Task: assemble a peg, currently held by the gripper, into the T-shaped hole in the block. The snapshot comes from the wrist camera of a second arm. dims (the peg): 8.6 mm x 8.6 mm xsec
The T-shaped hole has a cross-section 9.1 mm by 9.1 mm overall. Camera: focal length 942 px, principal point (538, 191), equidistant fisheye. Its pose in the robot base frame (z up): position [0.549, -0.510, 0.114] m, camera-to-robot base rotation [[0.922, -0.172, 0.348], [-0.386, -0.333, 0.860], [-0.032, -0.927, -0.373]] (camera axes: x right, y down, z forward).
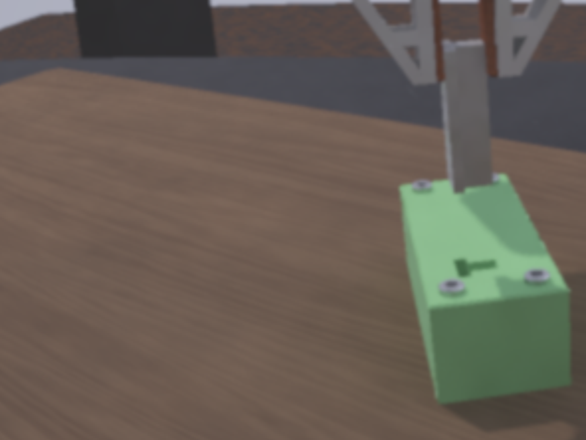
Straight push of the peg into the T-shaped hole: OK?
Yes. It's lined up and straight, so guide it straight in.

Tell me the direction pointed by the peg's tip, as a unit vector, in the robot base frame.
[0.01, 0.00, -1.00]

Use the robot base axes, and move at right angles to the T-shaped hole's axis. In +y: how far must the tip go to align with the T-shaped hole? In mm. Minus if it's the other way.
0.2

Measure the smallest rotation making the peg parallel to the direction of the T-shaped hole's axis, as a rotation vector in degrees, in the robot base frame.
[0, 0, 0]

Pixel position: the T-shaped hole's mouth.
(476, 266)

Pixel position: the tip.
(471, 185)

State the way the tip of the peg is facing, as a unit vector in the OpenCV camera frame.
[0.04, 0.93, 0.38]

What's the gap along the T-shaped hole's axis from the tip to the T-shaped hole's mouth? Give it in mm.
18.9 mm

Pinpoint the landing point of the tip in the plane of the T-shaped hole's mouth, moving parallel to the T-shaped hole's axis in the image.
(476, 266)

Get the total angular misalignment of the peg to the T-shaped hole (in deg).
0 deg
